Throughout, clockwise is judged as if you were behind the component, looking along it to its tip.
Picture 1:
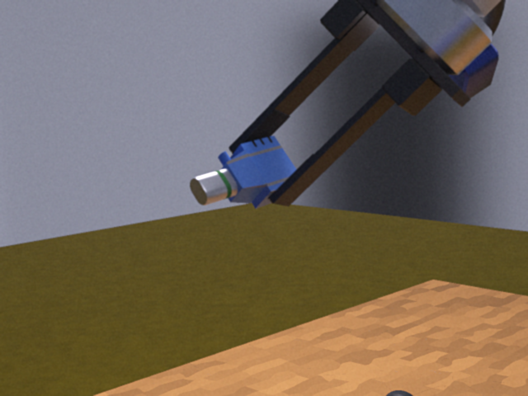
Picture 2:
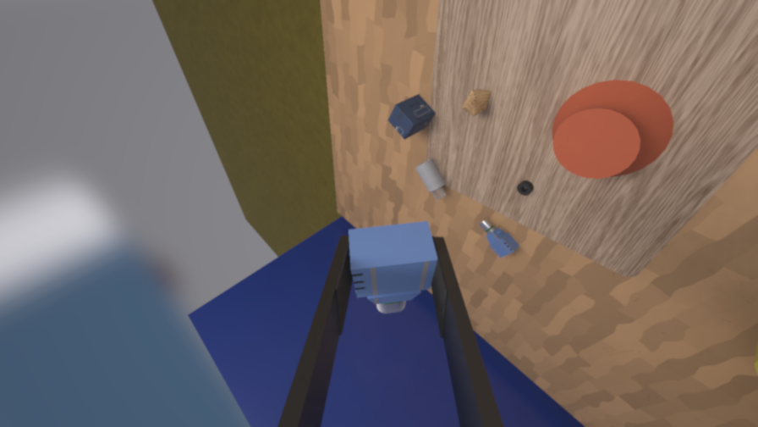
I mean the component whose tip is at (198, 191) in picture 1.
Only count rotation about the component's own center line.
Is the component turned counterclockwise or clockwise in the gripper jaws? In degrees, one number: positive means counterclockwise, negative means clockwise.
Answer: 8

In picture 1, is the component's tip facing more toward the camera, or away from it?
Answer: toward

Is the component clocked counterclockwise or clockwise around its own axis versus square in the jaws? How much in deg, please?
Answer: counterclockwise, 8°
